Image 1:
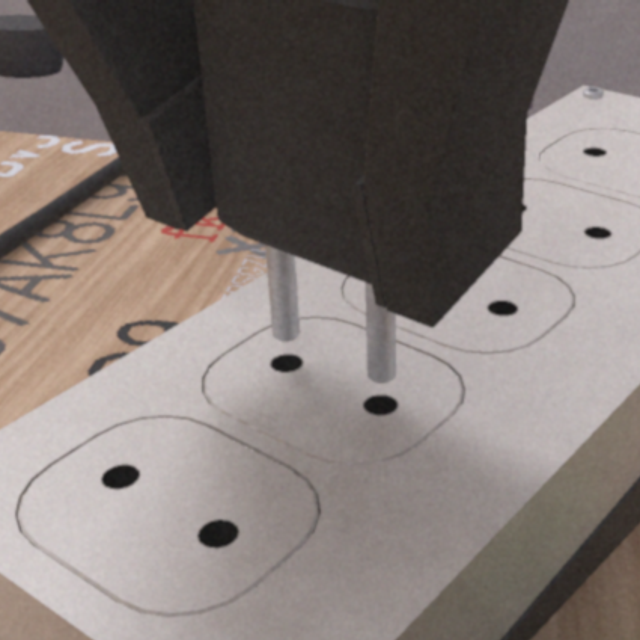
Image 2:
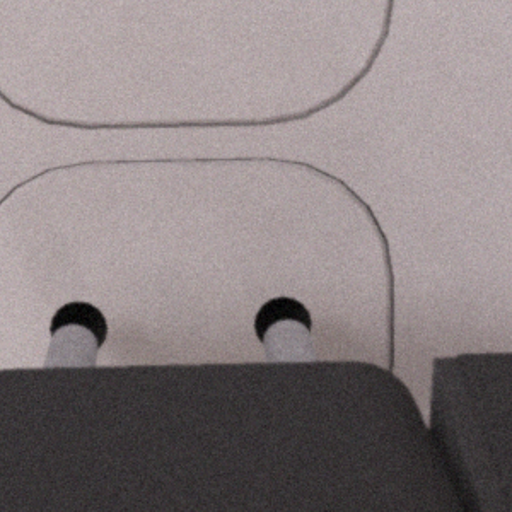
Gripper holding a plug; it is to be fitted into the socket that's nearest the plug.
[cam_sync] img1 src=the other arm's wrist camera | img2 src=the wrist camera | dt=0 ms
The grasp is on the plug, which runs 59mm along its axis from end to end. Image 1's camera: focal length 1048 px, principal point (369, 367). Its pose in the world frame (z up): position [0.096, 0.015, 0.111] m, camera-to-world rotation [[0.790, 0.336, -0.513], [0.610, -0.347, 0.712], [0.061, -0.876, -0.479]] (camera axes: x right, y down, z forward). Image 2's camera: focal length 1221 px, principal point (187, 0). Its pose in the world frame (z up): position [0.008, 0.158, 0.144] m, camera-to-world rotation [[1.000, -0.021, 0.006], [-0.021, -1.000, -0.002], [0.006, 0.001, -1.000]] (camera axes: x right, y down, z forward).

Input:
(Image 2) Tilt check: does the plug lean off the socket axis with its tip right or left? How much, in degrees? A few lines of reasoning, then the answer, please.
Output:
Tip at (180, 343)
20 mm back along its center line: (181, 456)
If it were straight, that would be at (181, 455)
The difference has a component of 0.2 px right
At about 13.74 px/mm, that's 0.2 / 13.74 = 0.0 mm
Its rear end leans asin(0.0 / 20) = 0° that way
Final answer: 0°
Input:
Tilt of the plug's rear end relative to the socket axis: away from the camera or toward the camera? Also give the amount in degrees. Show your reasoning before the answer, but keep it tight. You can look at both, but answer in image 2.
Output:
Tip at (180, 343)
20 mm back along its center line: (181, 456)
If it were straight, that would be at (181, 455)
The difference has a component of 0.1 px away from the camera
At about 12.97 px/mm, that's 0.1 / 12.97 = 0.0 mm
Its rear end leans asin(0.0 / 20) = 0° that way
Final answer: 0°
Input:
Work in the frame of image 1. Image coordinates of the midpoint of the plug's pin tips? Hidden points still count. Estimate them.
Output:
(332, 356)
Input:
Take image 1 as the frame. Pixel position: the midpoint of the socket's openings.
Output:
(332, 383)
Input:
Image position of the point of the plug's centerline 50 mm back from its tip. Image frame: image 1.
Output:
(318, 28)
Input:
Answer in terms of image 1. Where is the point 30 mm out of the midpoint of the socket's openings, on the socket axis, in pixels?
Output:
(324, 208)
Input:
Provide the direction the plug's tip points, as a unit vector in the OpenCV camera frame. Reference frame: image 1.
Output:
[0.02, 0.82, 0.57]
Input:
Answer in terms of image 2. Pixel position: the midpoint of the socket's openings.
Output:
(180, 326)
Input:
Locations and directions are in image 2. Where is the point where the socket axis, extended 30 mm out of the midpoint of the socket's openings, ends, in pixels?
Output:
(182, 498)
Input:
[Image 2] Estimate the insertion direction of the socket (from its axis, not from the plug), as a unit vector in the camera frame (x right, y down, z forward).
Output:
[-0.01, -0.13, 0.99]
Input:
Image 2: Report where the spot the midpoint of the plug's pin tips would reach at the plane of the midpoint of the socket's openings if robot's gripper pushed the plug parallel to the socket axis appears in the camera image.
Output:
(180, 322)
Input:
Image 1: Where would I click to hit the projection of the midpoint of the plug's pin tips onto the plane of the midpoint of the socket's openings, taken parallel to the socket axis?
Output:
(333, 382)
